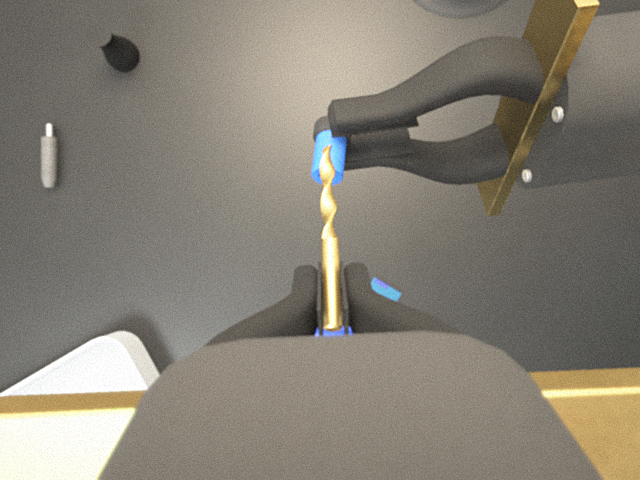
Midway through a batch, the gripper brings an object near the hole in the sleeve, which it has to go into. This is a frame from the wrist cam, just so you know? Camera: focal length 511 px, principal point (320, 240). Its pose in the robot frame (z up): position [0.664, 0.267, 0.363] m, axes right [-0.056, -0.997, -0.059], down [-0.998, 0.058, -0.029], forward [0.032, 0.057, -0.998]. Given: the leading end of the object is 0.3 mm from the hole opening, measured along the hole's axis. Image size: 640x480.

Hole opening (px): (327, 176)
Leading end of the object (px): (326, 149)
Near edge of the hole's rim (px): (327, 171)
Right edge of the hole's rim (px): (335, 177)
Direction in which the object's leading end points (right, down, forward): [-0.02, -0.89, 0.46]
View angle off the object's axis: 52.4°
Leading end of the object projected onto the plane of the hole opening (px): (326, 148)

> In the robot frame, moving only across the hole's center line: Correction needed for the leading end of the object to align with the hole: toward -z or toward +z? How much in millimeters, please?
13.8 mm -z

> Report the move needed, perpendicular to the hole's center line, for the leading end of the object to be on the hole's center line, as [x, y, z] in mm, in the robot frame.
[-7.2, 0.9, -13.8]

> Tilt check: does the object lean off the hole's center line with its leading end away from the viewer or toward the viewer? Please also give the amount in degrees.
1.1° toward

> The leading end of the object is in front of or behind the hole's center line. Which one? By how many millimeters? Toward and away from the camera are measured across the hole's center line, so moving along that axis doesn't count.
15.5 mm in front
